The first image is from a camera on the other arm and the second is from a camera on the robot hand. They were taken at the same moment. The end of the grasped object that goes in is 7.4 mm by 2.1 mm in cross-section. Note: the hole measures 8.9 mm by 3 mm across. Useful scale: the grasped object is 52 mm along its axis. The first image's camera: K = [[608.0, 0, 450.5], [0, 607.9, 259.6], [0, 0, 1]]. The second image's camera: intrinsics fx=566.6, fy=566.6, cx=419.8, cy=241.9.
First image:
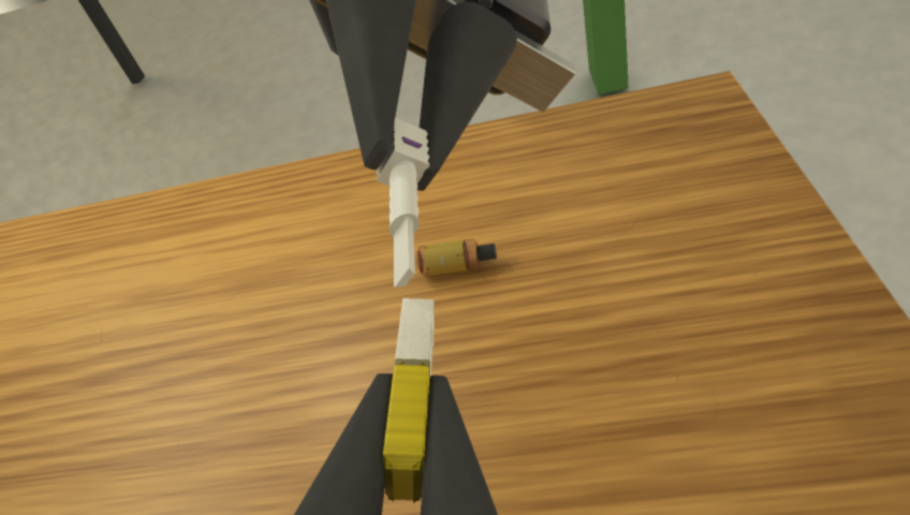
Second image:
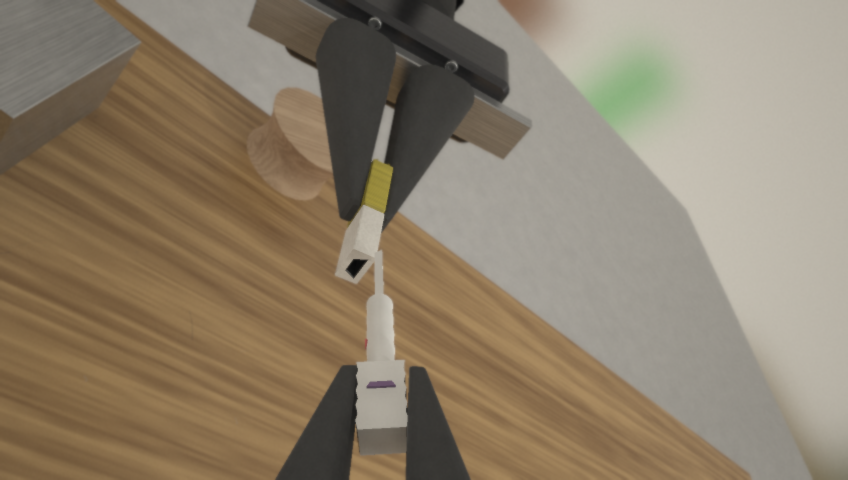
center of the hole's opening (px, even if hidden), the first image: [418, 320]
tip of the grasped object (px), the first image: [405, 279]
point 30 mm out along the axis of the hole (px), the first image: [426, 240]
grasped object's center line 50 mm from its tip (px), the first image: [401, 142]
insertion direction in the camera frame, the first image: [-0.03, 0.63, -0.78]
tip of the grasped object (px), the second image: [378, 259]
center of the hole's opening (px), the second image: [355, 267]
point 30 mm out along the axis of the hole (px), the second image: [334, 360]
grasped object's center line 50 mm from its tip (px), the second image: [382, 431]
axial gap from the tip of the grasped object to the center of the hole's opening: 2.9 mm
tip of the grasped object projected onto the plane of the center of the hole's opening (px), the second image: [380, 251]
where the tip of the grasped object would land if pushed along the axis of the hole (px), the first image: [404, 287]

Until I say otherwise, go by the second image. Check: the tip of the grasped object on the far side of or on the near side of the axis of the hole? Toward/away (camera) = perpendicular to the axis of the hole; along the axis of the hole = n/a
near side

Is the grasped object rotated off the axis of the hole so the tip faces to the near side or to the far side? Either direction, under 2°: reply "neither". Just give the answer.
far side

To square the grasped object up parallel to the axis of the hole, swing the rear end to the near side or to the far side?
far side

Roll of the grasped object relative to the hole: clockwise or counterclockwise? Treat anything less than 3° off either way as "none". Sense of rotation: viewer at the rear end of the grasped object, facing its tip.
counterclockwise

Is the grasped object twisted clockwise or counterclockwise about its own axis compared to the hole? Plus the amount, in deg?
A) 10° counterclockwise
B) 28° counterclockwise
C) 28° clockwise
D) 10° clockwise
B

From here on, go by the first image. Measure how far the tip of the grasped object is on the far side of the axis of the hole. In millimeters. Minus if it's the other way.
-9.6

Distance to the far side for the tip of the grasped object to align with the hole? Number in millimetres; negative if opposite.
+9.6
